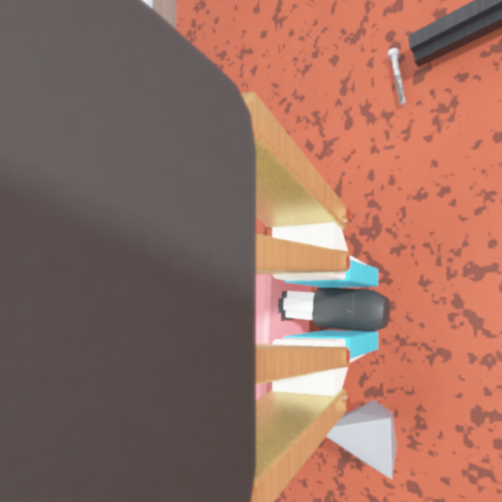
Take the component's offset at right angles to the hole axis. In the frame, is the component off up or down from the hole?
up
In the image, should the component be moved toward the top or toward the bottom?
Bottom
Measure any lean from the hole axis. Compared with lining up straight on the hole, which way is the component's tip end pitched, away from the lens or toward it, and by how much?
Toward the lens, 6°
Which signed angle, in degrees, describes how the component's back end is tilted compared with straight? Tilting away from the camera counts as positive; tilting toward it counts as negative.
+6°
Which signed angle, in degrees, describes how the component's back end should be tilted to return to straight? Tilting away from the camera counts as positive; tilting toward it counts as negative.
-6°
